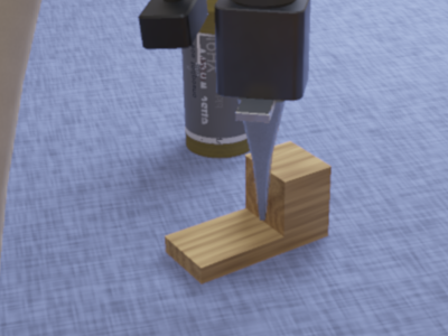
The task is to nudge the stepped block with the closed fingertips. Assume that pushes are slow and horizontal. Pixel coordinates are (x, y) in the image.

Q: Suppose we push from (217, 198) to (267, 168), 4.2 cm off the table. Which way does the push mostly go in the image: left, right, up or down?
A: right

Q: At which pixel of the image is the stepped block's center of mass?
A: (269, 209)

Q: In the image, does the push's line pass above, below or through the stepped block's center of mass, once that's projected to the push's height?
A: Above it

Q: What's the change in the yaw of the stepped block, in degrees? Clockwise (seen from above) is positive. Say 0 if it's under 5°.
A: 31
